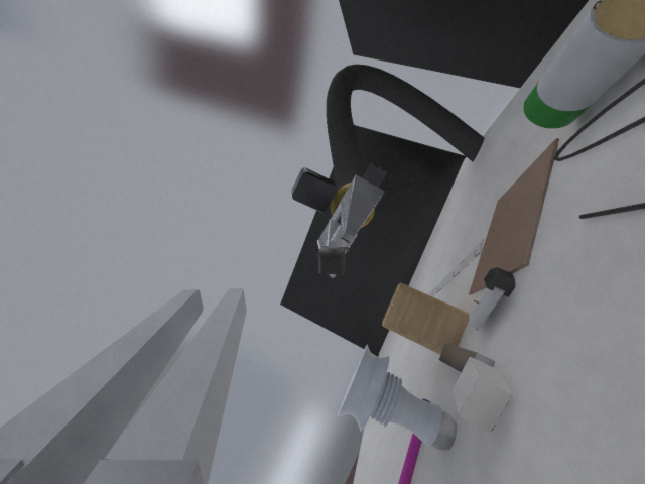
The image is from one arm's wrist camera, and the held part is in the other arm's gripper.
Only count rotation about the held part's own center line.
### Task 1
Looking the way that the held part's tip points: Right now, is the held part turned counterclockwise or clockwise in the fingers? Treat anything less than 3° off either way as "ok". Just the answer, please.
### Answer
Clockwise
